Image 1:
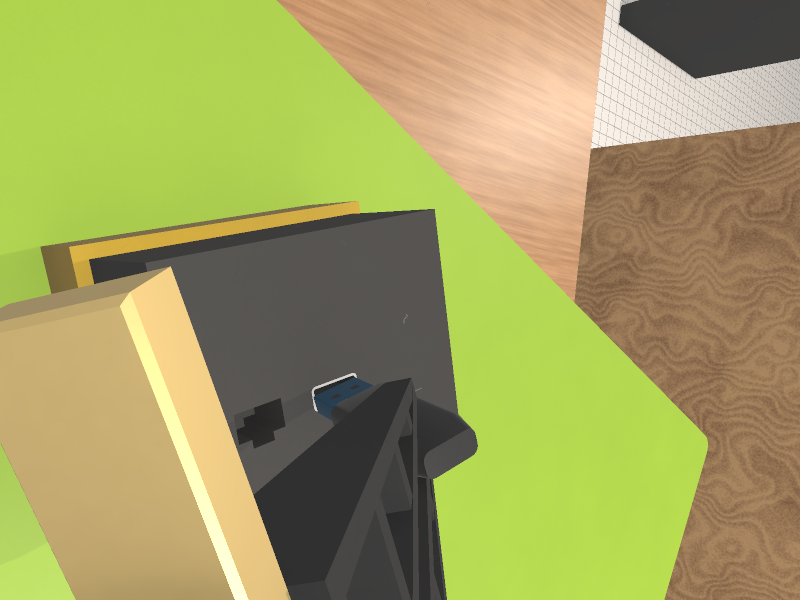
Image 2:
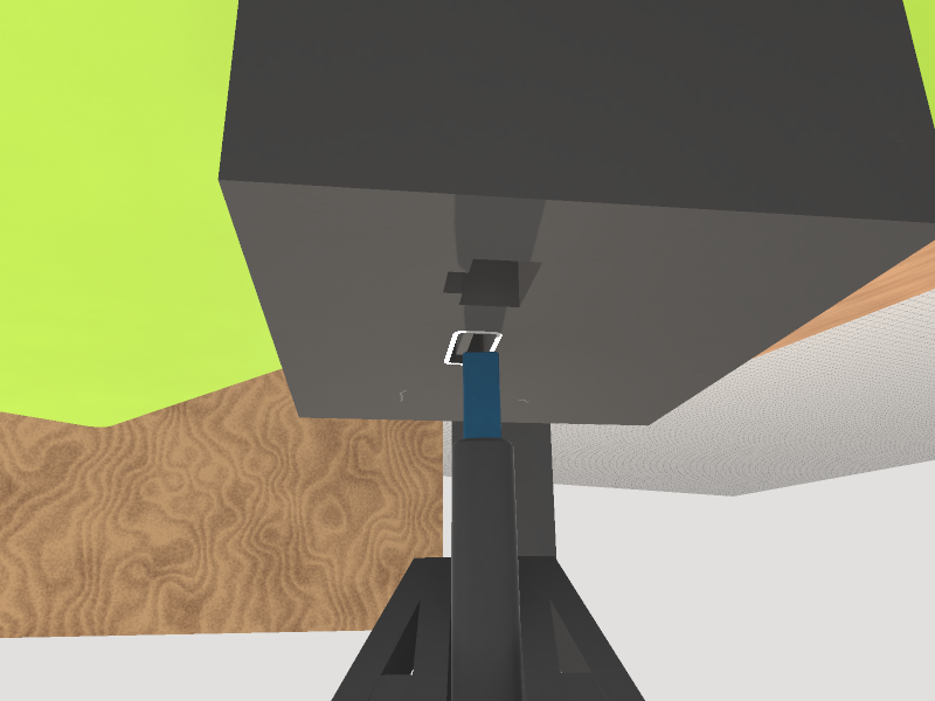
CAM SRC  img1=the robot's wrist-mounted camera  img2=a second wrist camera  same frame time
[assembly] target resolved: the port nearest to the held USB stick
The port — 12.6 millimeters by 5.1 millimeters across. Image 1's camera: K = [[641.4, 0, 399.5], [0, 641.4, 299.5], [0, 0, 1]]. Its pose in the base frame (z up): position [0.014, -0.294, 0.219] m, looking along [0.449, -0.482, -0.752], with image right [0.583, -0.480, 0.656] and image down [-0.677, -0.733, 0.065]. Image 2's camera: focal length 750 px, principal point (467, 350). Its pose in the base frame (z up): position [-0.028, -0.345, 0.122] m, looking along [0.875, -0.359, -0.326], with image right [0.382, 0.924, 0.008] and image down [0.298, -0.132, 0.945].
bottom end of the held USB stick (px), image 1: (336, 394)
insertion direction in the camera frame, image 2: [-0.01, -0.95, 0.33]
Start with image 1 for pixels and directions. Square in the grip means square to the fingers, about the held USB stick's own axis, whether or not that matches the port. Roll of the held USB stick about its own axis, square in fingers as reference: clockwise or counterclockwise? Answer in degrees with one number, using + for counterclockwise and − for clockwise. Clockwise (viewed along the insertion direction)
-0.7
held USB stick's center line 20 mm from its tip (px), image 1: (379, 416)
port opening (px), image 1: (335, 391)
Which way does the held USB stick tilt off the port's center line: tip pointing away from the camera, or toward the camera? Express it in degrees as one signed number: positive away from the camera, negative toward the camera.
6.4
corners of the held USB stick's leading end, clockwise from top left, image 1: (312, 396), (355, 376), (359, 392), (317, 413)
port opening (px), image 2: (471, 349)
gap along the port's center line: 4 mm
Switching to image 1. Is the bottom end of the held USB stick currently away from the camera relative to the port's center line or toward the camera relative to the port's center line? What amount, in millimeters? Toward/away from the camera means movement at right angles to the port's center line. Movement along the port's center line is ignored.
toward, 3 mm
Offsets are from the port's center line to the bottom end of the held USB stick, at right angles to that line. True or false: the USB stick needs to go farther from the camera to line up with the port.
True
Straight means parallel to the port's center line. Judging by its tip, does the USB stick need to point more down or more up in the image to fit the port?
down
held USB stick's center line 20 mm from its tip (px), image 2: (483, 522)
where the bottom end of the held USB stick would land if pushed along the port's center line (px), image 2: (480, 343)
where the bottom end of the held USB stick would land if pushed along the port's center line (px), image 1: (327, 391)
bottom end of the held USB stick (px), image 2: (480, 371)
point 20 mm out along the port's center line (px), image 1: (386, 407)
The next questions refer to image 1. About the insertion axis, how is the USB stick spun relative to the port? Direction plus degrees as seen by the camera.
CCW 8.0°
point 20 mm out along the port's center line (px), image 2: (473, 496)
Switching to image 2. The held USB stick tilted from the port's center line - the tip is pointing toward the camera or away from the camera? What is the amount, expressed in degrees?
away, 8.3°
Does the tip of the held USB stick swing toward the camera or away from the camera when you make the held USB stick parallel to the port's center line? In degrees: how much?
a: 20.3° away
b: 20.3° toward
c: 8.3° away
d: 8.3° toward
d
